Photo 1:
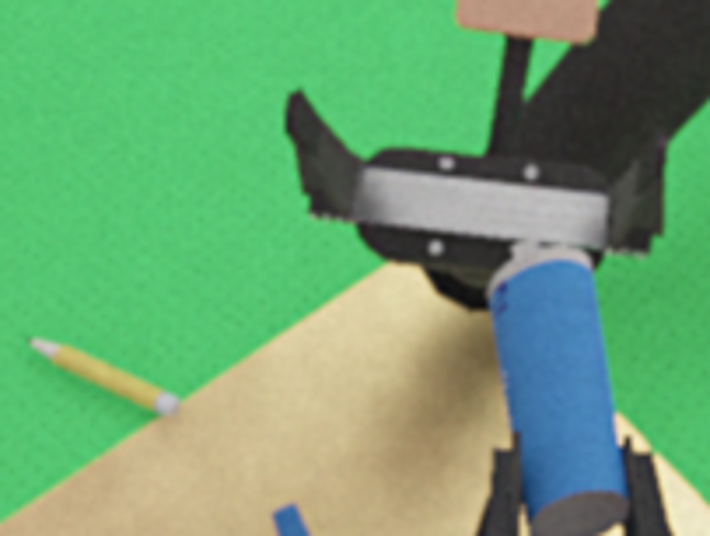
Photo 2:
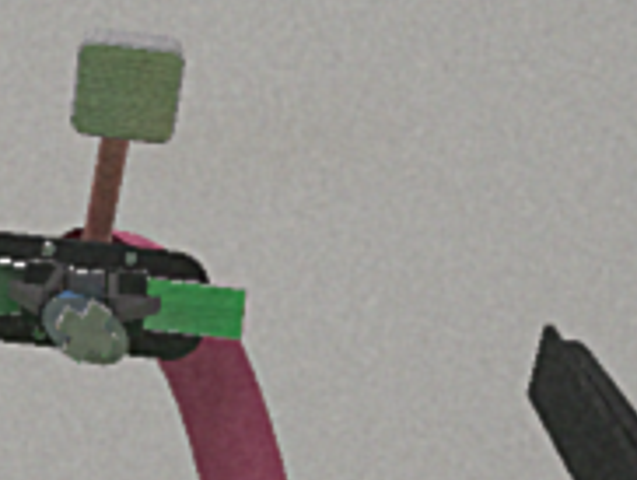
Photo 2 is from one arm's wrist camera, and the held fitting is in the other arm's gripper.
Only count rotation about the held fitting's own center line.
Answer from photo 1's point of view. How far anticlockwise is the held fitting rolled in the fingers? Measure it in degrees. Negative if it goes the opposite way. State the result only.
+25

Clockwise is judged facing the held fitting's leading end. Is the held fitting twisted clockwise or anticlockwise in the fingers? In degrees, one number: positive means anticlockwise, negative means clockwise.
-25

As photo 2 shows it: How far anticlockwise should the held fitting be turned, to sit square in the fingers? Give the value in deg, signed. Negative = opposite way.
+25
